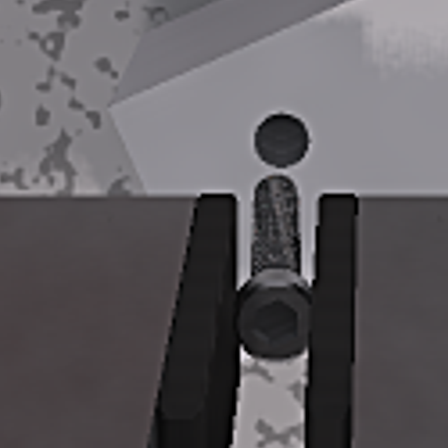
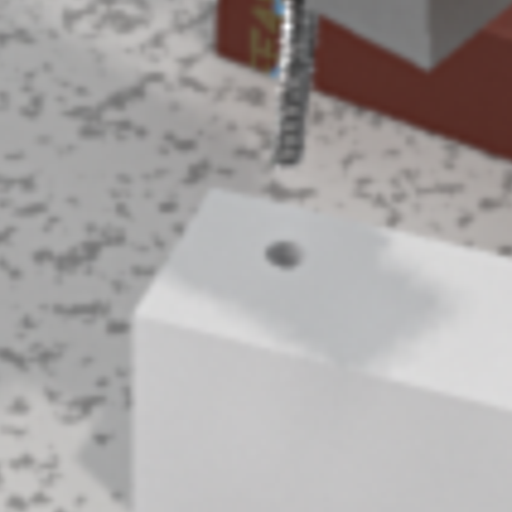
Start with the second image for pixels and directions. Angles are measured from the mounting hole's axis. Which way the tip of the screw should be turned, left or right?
It should be turned to the right.
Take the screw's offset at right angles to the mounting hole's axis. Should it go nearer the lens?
No
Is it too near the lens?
Yes
